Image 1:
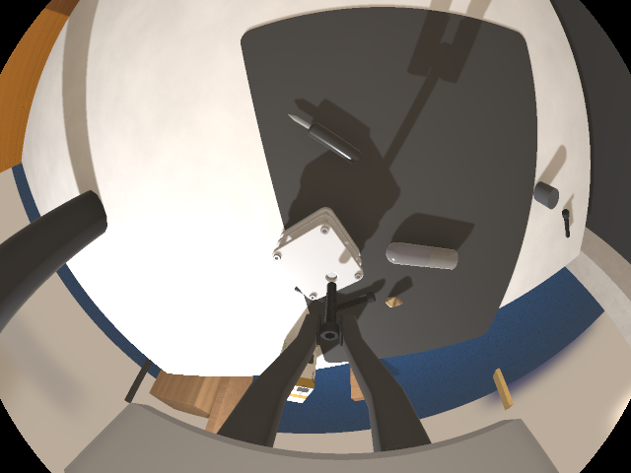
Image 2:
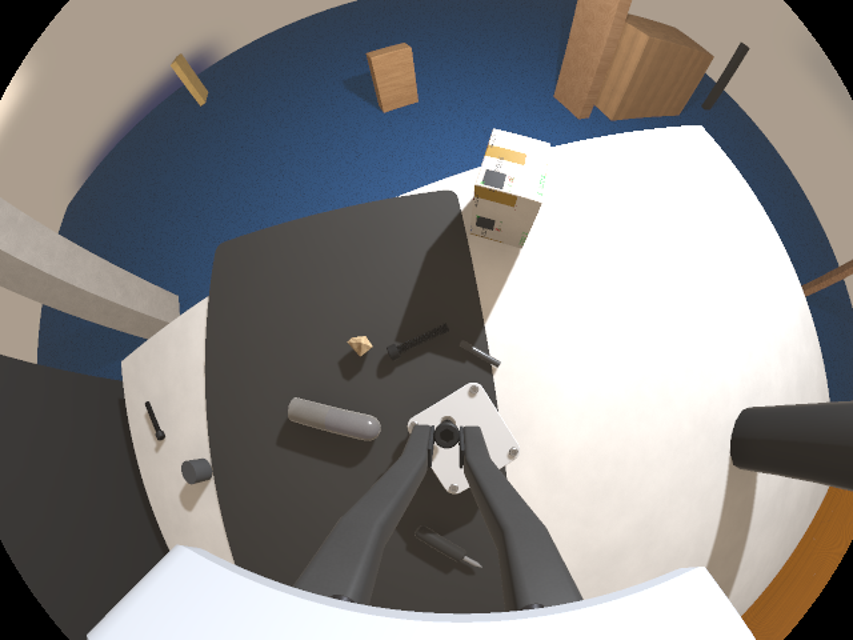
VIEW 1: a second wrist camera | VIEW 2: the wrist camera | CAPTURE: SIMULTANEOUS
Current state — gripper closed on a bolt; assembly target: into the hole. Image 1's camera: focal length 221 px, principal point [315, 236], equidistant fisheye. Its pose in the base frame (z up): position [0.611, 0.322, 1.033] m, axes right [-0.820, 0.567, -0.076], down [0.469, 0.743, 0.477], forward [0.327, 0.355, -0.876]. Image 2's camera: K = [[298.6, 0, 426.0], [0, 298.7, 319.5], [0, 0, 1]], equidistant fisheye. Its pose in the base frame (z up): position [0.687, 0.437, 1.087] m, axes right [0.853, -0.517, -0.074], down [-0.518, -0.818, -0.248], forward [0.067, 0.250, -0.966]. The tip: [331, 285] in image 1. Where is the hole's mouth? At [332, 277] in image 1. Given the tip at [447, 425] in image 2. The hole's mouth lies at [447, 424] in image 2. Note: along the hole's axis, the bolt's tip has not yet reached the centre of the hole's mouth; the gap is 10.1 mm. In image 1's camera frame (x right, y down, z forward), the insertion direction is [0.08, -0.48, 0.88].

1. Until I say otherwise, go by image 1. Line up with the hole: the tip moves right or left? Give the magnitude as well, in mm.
0.0 mm
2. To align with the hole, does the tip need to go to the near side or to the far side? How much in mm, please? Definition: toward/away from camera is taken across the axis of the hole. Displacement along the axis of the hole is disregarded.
0.2 mm to the near side
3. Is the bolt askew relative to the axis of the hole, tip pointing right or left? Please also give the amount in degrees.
0.1 degrees right
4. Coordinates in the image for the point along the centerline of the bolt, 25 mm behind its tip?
[331, 307]
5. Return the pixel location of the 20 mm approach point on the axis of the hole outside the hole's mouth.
[331, 293]
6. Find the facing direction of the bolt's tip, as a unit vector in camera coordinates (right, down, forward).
[0.08, -0.48, 0.87]
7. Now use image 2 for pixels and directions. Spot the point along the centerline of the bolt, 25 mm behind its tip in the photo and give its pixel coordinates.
[447, 429]
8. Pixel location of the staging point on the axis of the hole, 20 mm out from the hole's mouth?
[447, 427]
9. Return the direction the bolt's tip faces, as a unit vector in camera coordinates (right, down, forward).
[0.07, 0.25, 0.97]
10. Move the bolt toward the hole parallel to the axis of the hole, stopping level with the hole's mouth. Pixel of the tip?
[447, 423]
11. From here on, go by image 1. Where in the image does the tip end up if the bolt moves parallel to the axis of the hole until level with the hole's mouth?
[332, 277]
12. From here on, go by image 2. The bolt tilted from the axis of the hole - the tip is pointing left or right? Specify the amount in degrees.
0.1 degrees left
